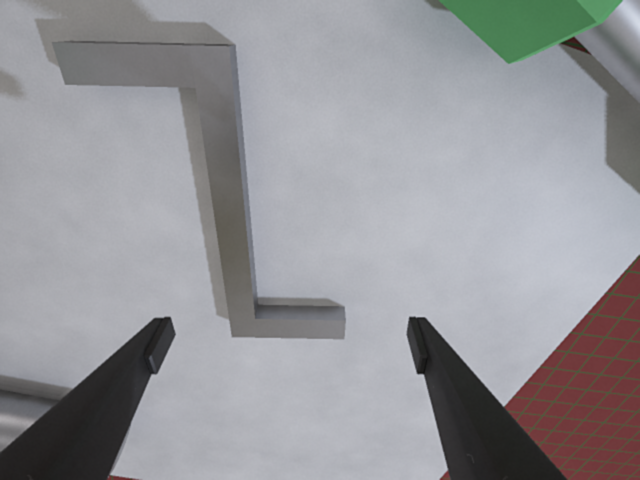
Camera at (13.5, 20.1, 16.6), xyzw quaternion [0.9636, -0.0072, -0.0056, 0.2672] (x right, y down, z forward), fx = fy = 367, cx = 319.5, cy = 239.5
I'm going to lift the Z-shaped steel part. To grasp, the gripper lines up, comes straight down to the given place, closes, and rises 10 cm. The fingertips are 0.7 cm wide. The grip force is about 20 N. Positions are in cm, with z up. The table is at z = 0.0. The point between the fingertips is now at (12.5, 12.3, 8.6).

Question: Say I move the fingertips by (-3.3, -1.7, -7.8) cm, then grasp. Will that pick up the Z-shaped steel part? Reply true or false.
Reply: true

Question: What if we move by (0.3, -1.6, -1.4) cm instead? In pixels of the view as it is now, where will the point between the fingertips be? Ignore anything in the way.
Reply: (305, 329)
